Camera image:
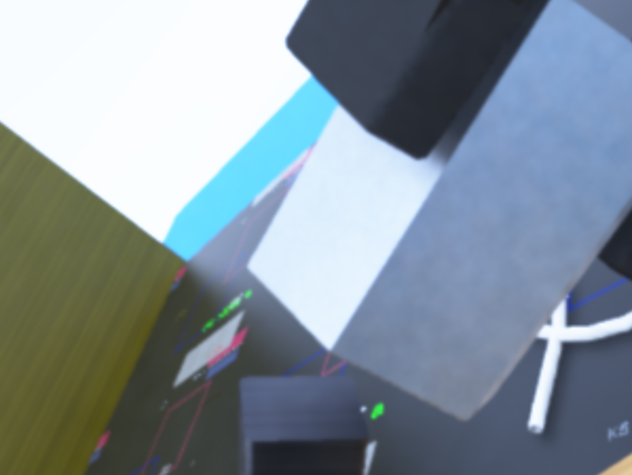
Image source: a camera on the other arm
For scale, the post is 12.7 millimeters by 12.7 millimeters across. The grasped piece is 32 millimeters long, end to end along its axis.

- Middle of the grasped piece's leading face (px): [373, 337]
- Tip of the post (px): [301, 406]
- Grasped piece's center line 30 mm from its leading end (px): [560, 50]
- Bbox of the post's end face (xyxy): [239, 375, 370, 441]
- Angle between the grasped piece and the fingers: 5.5 deg
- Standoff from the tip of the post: 8.4 mm
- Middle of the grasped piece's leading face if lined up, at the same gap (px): [305, 336]
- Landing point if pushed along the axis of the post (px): [366, 407]

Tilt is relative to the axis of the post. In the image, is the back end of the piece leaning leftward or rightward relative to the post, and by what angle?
Rightward, 27.3°

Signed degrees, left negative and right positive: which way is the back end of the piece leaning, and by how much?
+27.3°

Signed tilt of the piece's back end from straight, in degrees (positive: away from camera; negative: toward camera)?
+12.2°

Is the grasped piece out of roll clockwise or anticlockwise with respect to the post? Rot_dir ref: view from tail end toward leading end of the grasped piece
Clockwise
